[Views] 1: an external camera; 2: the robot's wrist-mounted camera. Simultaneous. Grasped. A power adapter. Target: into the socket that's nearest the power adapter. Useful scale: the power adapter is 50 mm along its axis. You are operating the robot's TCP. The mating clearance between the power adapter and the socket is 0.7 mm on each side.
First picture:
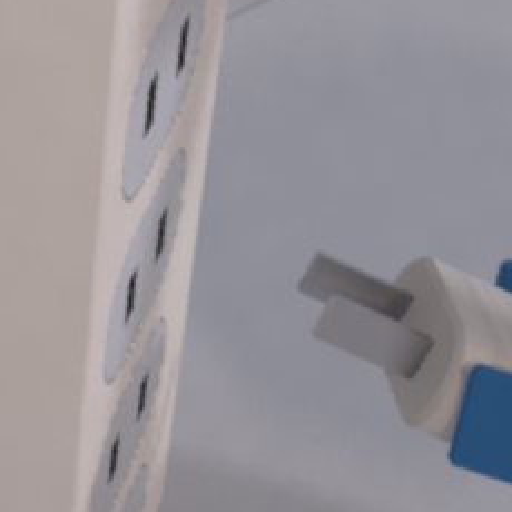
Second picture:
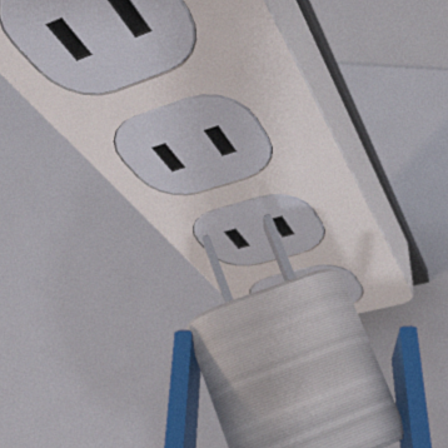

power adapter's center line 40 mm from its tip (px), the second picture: [309, 418]
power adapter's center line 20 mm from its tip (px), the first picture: [443, 349]
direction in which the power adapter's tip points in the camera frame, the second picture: [-0.37, -0.91, 0.21]
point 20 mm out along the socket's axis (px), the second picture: [188, 223]
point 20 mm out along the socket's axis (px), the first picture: [291, 309]
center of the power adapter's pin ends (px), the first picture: [313, 291]
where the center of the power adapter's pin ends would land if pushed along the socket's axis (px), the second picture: [239, 150]
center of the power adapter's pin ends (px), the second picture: [236, 230]
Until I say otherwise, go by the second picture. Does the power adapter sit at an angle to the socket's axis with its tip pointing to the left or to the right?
left
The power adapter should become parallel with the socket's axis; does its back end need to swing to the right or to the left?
left
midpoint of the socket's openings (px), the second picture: [194, 149]
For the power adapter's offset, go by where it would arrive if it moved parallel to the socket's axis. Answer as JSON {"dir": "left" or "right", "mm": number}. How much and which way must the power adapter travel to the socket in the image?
{"dir": "left", "mm": 9.6}
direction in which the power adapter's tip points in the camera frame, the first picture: [-0.90, -0.41, -0.11]
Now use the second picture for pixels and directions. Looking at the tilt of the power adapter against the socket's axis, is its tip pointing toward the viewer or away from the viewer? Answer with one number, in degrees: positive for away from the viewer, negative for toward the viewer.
-13
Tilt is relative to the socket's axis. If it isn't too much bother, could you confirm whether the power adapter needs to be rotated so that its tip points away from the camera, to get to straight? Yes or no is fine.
Yes
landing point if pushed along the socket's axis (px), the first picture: [163, 246]
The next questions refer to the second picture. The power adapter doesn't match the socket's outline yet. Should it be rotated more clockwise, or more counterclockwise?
It should be rotated more counterclockwise.
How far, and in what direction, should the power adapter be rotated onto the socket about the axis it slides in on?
22 degrees counterclockwise
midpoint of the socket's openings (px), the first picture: [146, 265]
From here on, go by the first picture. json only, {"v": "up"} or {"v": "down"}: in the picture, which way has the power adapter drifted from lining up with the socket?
{"v": "up"}
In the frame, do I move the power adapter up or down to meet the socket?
down
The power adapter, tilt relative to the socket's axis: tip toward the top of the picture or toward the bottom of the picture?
up
